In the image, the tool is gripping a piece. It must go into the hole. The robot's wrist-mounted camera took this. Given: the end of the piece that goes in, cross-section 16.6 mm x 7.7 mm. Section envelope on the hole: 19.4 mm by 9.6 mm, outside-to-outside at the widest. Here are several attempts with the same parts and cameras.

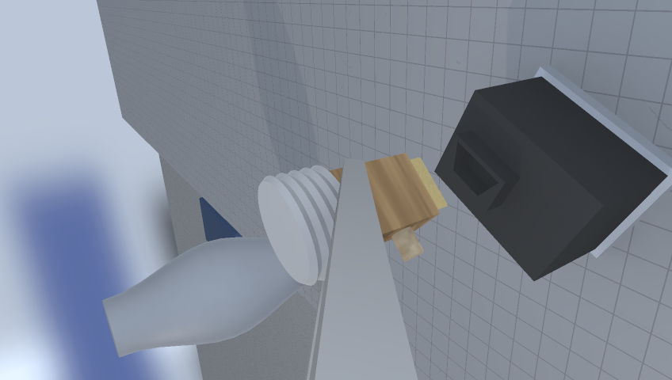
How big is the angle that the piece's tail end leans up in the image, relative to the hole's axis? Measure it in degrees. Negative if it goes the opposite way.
0.7

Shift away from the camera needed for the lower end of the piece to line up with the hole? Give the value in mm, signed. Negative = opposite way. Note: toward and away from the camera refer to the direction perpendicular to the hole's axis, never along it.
0.3

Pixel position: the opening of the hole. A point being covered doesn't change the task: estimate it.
(471, 172)

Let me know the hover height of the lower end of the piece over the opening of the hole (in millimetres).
19.1

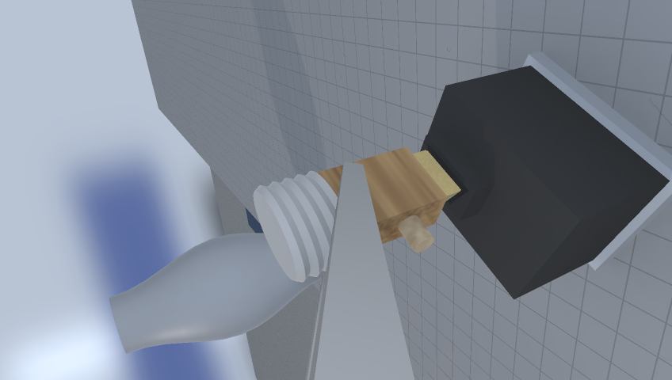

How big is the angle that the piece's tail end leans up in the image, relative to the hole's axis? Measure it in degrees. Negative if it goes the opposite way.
0.0

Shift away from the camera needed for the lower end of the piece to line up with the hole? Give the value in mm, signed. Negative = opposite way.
0.0

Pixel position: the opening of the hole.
(442, 177)

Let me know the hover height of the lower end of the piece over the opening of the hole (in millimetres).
0.8

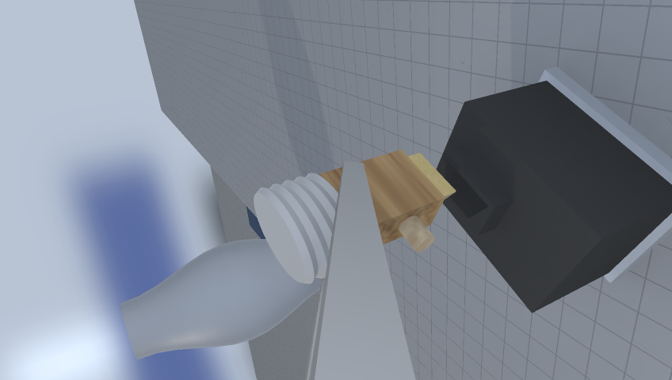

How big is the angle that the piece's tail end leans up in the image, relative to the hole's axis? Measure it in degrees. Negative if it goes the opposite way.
-1.1

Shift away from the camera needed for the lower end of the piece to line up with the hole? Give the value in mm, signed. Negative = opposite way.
-3.0

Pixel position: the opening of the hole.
(460, 192)

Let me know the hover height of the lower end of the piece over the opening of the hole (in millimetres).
5.3

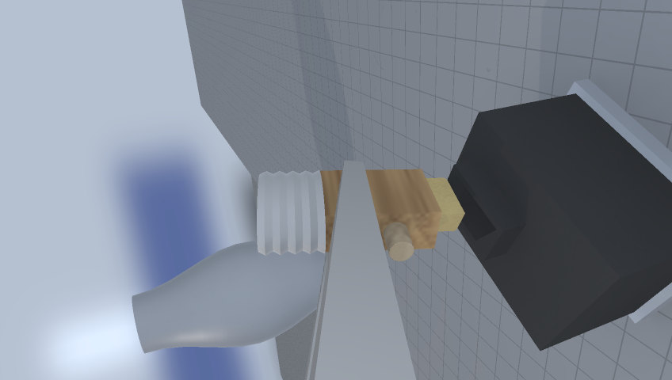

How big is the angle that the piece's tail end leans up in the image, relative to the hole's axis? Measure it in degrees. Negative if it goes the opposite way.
13.3

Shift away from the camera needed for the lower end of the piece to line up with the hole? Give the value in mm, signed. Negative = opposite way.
-2.4

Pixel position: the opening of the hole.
(468, 211)

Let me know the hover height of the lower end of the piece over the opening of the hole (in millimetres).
2.7

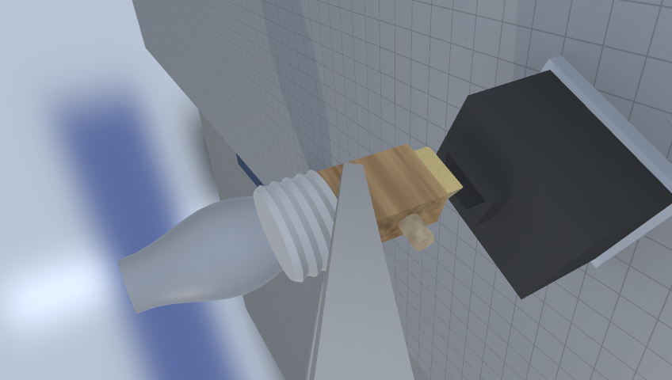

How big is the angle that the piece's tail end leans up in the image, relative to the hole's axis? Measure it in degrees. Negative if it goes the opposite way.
1.6

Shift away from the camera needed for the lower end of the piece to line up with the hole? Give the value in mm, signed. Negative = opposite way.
4.7

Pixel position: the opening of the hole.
(459, 185)

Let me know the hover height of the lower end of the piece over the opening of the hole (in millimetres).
7.5

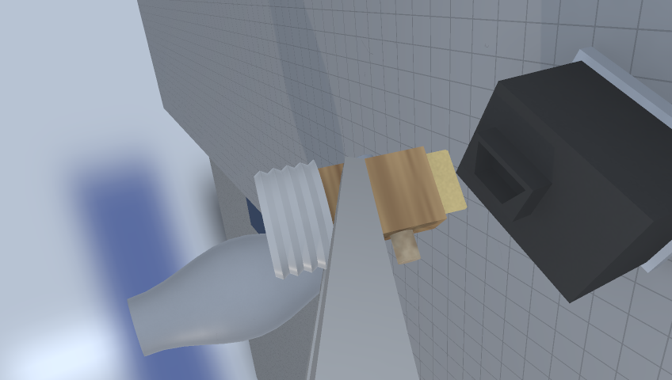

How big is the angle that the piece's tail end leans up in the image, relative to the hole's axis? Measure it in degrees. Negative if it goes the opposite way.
5.9

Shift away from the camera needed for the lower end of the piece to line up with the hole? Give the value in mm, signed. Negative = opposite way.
-1.5

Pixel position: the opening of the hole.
(494, 176)

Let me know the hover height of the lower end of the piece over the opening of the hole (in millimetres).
12.3

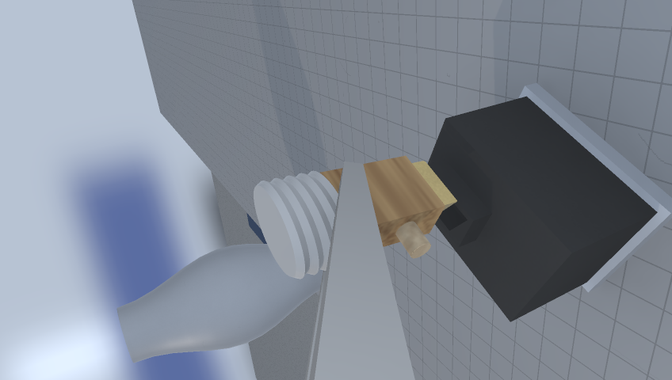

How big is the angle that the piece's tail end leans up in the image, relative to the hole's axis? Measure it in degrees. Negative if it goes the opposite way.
3.9

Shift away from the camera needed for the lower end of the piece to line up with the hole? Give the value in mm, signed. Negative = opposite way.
4.2

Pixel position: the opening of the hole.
(442, 205)

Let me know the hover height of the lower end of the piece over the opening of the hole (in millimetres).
2.9

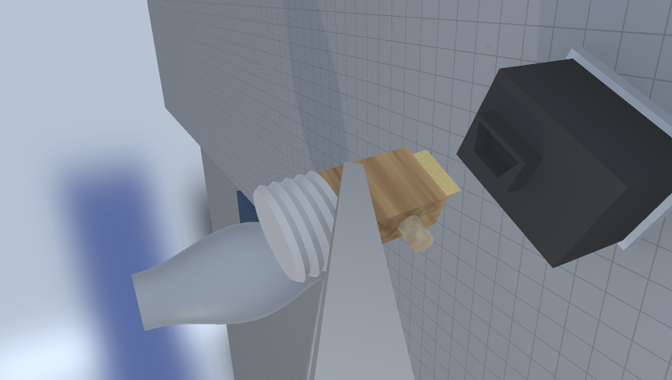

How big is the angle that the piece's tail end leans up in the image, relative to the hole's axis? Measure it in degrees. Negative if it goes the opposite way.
-3.7

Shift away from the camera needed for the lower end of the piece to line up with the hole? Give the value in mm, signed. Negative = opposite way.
2.6

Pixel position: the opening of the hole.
(491, 152)

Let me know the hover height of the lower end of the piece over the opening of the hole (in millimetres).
23.1
